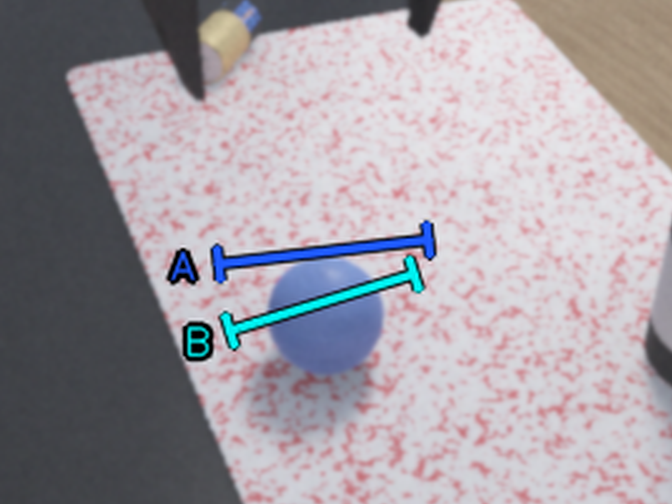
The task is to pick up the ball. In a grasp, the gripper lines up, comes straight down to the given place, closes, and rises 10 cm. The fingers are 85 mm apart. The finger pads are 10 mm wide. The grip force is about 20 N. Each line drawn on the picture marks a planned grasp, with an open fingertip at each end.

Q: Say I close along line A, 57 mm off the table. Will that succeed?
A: No.
